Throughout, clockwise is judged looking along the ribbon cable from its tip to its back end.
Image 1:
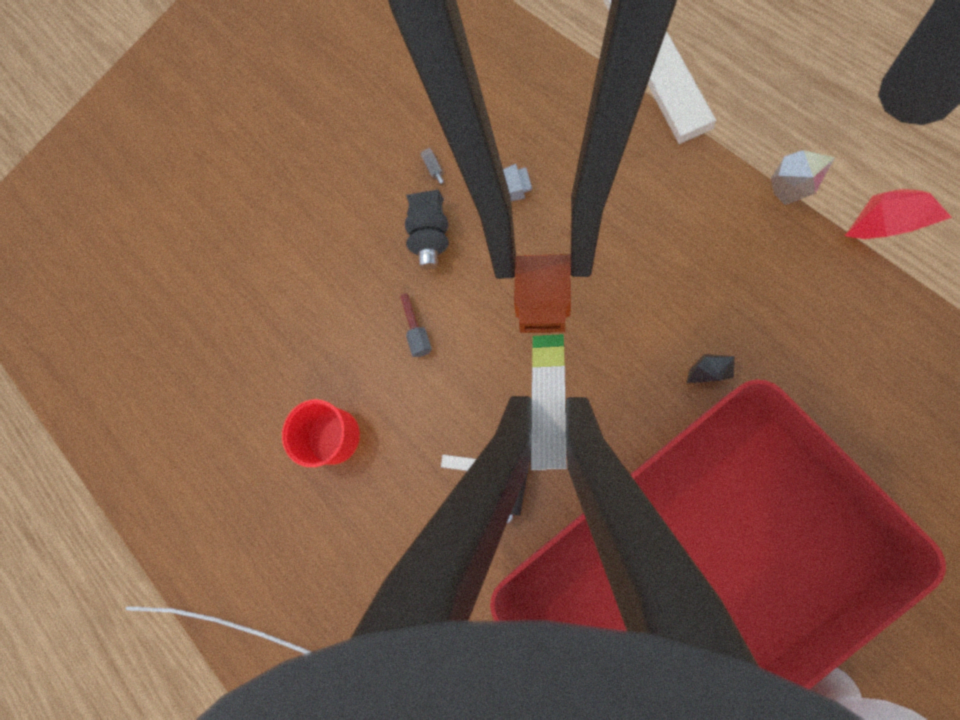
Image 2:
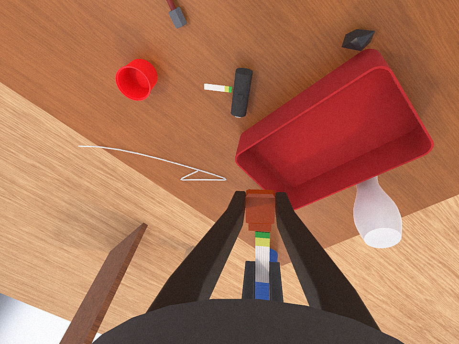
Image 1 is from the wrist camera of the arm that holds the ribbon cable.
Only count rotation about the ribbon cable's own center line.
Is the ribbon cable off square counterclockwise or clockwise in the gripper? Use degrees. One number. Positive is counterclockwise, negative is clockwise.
-6
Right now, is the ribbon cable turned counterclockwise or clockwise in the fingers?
Clockwise
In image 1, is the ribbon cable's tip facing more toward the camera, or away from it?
Away
